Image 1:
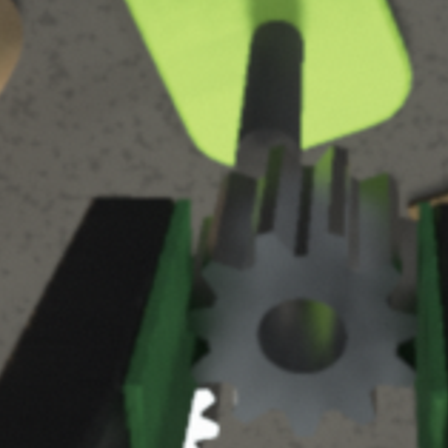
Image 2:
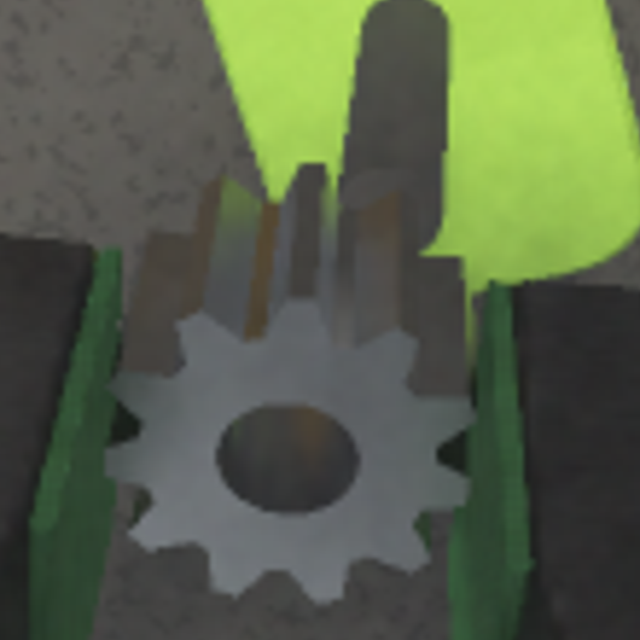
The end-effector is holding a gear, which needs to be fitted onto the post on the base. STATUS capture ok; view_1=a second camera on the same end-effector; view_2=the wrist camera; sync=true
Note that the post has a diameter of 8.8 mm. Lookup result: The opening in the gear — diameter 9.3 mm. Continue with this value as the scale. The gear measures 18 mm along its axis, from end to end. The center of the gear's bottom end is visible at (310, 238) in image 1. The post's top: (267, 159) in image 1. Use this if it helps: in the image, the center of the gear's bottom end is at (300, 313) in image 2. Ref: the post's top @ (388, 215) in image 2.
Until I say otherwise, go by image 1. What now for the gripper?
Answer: Tilt the gear's tail end 2.3 degrees right, pivoting on its leading end. Move the gear 6 mm left. Then push it straight on.
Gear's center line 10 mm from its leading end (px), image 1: (306, 291)
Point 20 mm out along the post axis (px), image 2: (374, 355)
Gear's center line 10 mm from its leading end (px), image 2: (293, 393)
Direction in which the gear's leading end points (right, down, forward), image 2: [0.05, -0.32, 0.95]
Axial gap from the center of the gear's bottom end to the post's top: 17 mm
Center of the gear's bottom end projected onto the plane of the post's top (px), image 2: (319, 200)
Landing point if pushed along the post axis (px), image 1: (311, 164)
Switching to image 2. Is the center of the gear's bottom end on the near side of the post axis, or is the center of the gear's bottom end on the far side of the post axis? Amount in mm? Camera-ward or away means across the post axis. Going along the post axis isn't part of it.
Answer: 1 mm to the near side
